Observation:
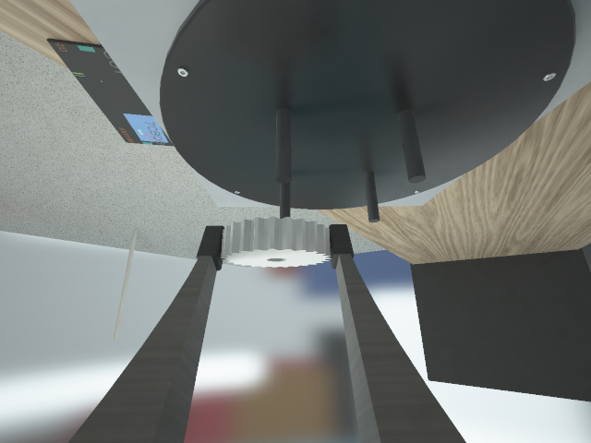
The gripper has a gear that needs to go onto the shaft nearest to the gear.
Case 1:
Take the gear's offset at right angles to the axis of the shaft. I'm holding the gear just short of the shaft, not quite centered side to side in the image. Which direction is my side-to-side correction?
Rightward.
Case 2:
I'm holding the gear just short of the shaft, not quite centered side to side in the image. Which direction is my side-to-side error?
Leftward.
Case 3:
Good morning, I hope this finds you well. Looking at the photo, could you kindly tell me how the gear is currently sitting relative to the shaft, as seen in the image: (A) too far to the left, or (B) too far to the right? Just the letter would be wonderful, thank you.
A
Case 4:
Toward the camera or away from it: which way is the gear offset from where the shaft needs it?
Away
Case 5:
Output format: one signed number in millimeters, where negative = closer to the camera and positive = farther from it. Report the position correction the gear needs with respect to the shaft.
-9.2
